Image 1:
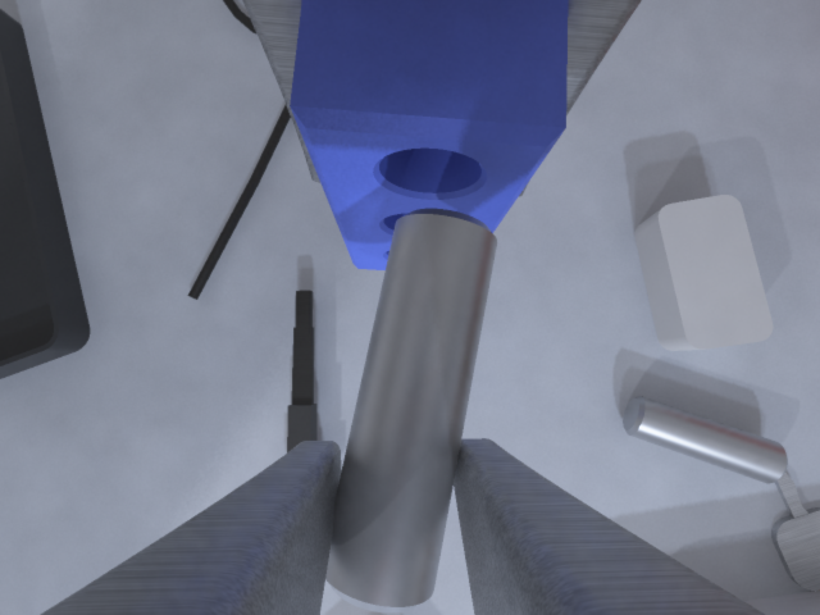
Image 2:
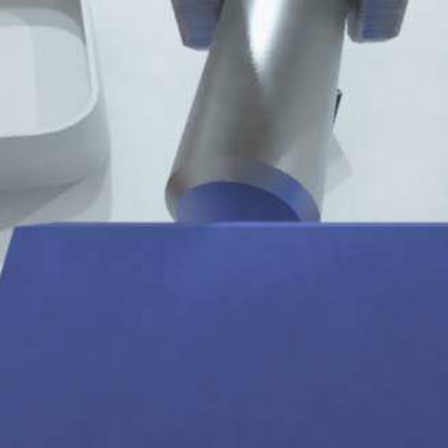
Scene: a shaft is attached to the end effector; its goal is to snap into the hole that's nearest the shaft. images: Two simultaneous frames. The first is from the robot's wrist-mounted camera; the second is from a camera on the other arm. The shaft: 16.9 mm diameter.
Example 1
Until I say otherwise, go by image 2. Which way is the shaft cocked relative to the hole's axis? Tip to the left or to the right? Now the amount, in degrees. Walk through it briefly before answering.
Tip at (239, 227)
30 mm back along its center line: (279, 48)
If it were straight, that would be at (248, 45)
The difference has a component of 30.5 px to the right
At about 7.47 px/mm, that's 30.5 / 7.47 = 4.1 mm
Its rear end leans asin(4.1 / 30) = 8° that way, so its tip points to the left
Answer: 8° left
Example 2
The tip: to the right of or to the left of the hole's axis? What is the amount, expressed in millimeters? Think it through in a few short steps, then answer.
Tip at (239, 227), hole at (271, 299)
Gap along the axis ≈ 8.4 mm
Pushed straight in, it lands at (236, 296)
Its miss has a component of 34.7 px to the left
Scale that way ≈ 10.06 px/mm
Offset = 34.7 / 10.06 = 3.4 mm
Answer: 3.4 mm left
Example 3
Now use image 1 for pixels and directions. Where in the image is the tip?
(447, 225)
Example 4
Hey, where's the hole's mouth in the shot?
(429, 177)
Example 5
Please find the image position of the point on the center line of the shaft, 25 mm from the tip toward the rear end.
(417, 376)
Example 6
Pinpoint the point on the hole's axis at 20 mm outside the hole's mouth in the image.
(422, 293)
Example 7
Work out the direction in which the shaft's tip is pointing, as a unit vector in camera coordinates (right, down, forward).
[0.20, -0.97, 0.14]
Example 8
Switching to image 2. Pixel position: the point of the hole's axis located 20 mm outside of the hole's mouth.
(273, 150)
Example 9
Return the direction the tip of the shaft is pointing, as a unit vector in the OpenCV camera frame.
[-0.14, 0.89, -0.43]
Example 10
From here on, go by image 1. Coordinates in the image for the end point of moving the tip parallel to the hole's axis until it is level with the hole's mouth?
(450, 177)
